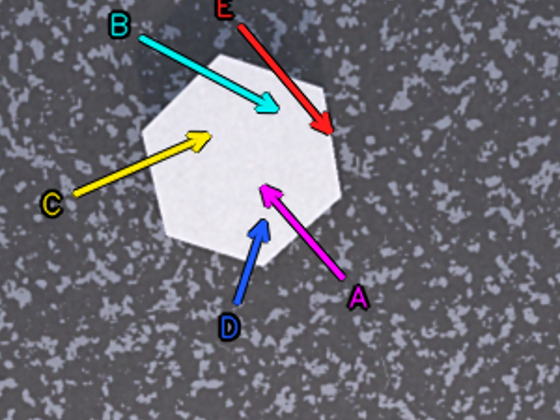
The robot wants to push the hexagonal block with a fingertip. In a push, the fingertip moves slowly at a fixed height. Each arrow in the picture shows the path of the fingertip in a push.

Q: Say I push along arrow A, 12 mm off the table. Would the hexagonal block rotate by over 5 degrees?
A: No.
